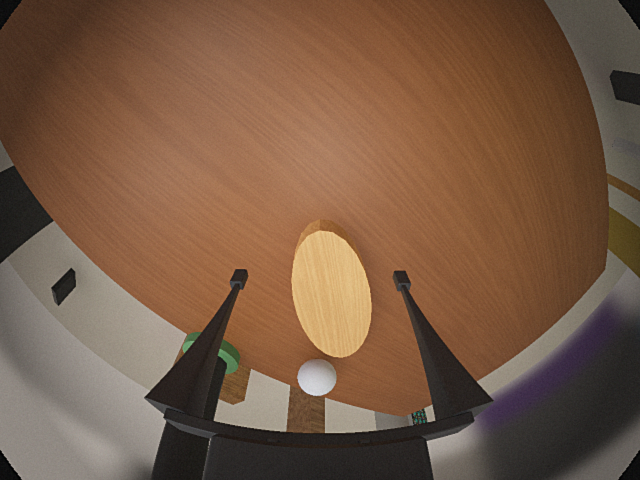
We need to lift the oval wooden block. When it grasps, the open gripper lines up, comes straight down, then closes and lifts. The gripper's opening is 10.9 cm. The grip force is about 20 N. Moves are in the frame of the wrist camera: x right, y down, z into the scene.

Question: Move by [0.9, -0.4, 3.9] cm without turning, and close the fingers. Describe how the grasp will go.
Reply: It's held firmly, and lifts cleanly.

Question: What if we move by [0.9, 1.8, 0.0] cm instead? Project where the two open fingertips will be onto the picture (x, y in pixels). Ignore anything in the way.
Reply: [260, 296] and [403, 297]

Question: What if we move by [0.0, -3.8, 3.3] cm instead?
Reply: [258, 225] and [382, 226]
